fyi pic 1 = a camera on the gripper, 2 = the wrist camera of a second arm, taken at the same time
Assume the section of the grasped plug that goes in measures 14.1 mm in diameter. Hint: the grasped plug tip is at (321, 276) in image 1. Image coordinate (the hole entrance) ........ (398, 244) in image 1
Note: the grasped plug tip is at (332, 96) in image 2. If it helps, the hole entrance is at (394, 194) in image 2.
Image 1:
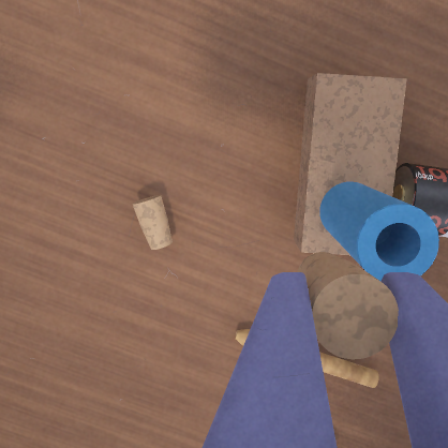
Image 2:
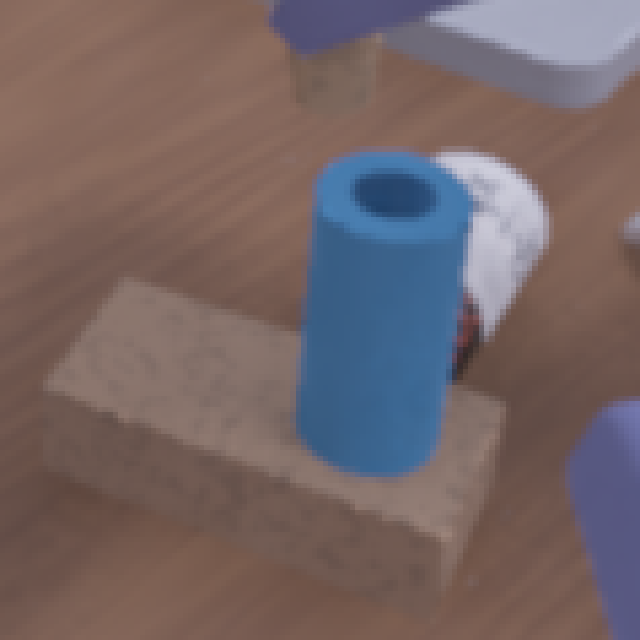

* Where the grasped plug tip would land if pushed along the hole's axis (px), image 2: (313, 304)
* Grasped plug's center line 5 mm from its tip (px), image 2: (333, 68)
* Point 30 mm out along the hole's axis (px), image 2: (411, 54)

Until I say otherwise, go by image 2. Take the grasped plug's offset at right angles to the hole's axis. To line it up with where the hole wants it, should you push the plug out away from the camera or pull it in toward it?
Push out

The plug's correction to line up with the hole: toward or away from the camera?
Away
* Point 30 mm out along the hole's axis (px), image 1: (443, 276)

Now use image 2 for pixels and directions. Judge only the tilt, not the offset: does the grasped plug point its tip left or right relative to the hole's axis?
Right

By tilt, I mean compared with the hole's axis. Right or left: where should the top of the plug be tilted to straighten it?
right
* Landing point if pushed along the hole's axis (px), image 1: (294, 231)
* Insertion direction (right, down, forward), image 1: [0.00, -0.15, 0.99]
